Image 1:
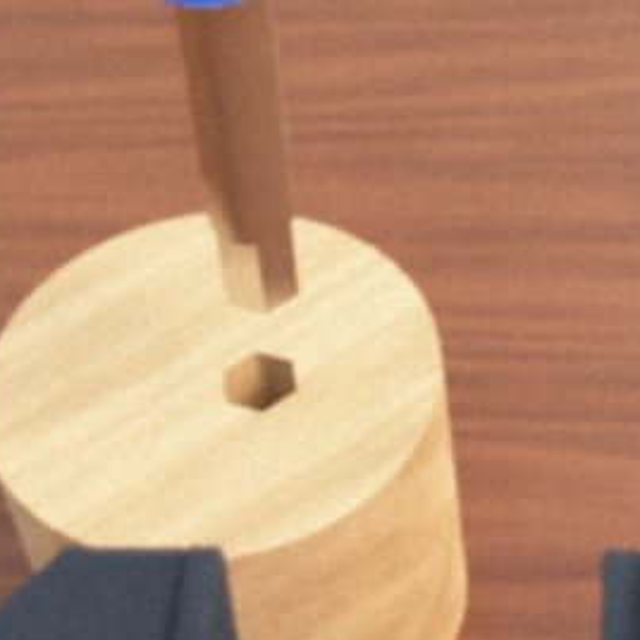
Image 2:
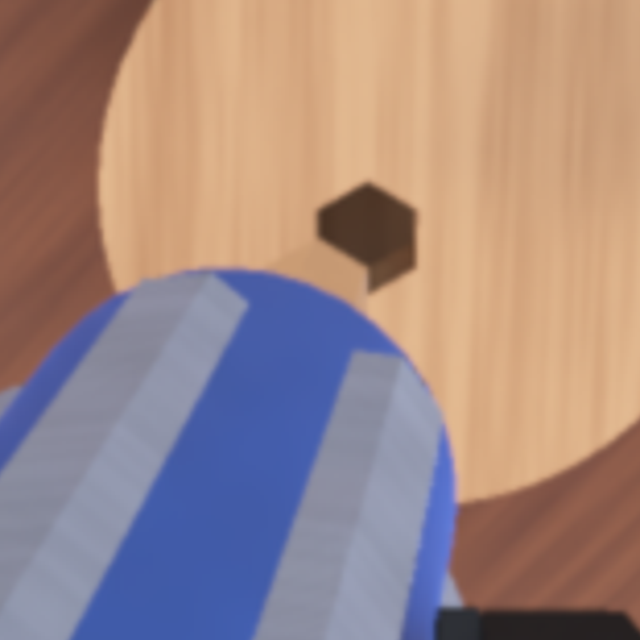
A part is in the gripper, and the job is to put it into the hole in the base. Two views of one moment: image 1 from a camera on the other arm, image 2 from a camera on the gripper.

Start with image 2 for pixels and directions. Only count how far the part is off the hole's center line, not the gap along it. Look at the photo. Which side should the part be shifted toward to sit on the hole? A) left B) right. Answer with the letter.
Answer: B
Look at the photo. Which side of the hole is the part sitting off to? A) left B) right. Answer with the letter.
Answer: A
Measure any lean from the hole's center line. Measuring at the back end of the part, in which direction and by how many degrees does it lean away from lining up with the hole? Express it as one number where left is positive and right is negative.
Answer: +5°
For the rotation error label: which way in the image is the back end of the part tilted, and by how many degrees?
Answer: Left, 5°
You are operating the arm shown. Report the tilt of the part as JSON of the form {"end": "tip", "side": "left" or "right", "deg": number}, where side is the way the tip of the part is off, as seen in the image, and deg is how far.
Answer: {"end": "tip", "side": "right", "deg": 5}
